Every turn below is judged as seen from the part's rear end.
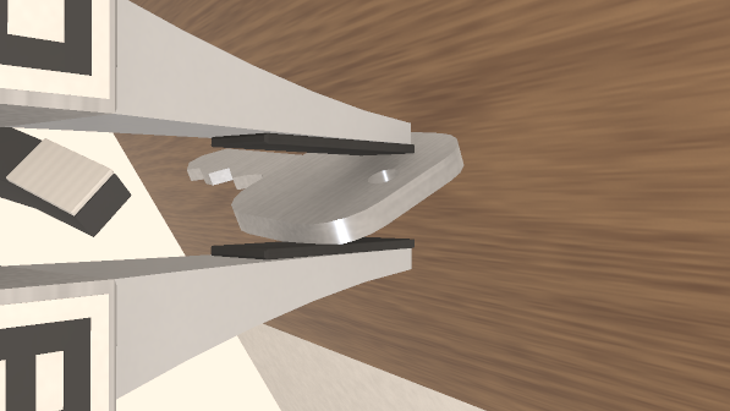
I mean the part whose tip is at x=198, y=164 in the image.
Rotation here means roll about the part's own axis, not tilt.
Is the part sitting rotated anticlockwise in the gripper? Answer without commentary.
yes
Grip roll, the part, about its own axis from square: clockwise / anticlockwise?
anticlockwise
